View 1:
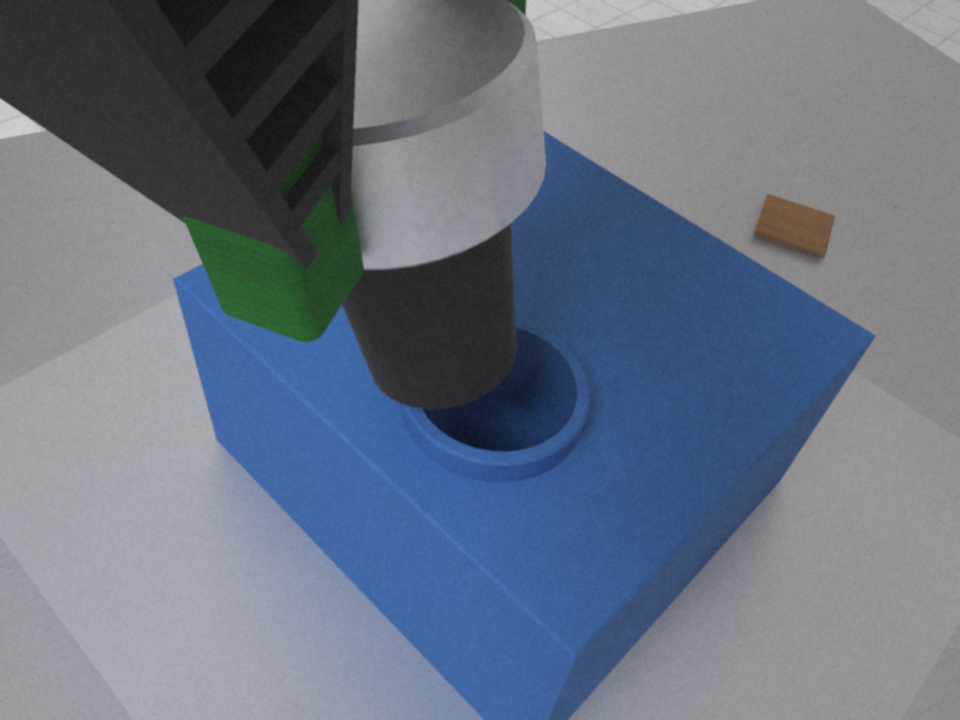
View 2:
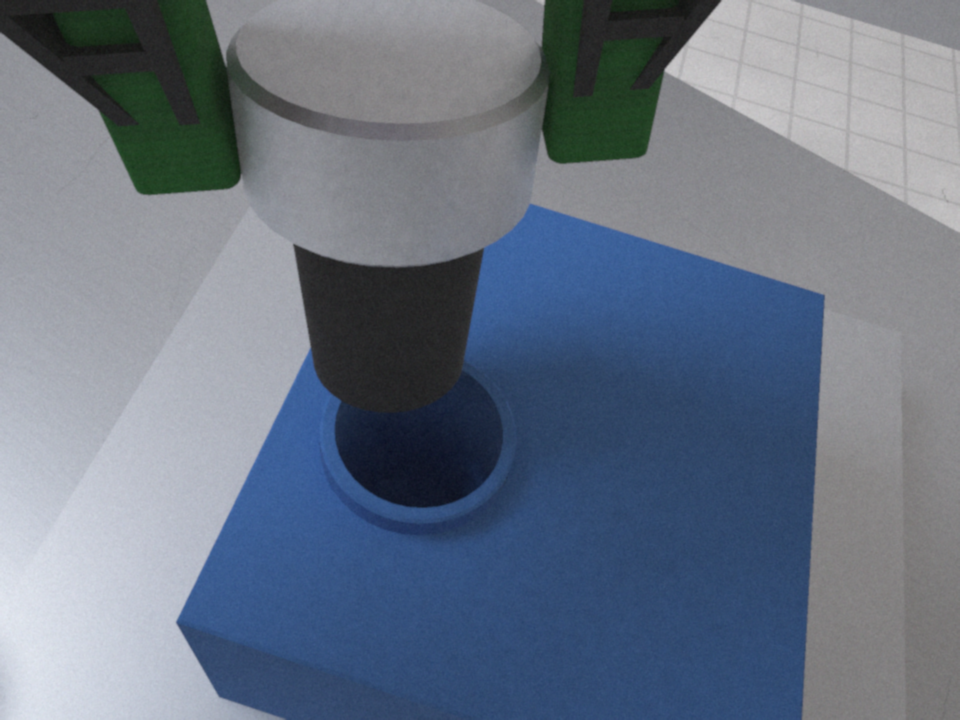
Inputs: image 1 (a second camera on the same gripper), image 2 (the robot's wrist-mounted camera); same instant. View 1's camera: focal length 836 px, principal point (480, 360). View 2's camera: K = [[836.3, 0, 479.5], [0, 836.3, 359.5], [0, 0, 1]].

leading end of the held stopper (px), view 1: (442, 351)
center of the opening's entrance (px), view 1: (496, 383)
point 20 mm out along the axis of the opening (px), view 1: (513, 278)
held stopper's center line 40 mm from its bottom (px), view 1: (377, 59)
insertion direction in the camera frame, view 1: [-0.08, 0.65, 0.76]
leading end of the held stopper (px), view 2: (389, 356)
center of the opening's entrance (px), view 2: (420, 428)
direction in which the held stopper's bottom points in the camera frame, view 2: [-0.08, 0.70, 0.71]
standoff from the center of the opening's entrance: 7.5 mm
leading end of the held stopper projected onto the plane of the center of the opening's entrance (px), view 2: (386, 386)
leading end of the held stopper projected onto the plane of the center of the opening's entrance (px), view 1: (439, 388)

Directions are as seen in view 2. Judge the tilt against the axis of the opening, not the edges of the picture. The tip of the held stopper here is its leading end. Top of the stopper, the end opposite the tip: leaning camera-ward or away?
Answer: Away

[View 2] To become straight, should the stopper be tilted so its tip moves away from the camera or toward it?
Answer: It should be tilted so its tip moves away from the camera.

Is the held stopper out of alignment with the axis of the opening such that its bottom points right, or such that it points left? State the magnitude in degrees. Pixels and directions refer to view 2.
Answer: right, 4 degrees

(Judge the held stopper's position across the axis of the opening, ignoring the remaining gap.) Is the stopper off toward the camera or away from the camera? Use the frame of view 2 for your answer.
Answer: away from the camera

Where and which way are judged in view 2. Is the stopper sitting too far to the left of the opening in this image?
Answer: Yes

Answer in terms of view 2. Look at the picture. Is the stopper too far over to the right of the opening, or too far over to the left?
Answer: left
